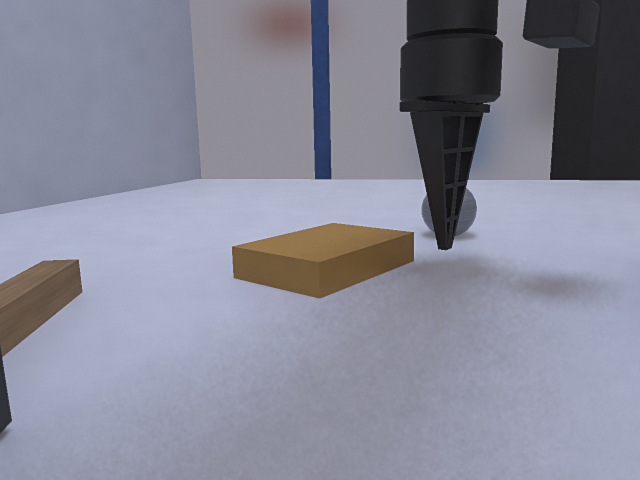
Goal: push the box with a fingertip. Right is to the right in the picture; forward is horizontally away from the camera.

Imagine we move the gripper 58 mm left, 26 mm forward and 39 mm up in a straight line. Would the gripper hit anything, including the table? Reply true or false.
false
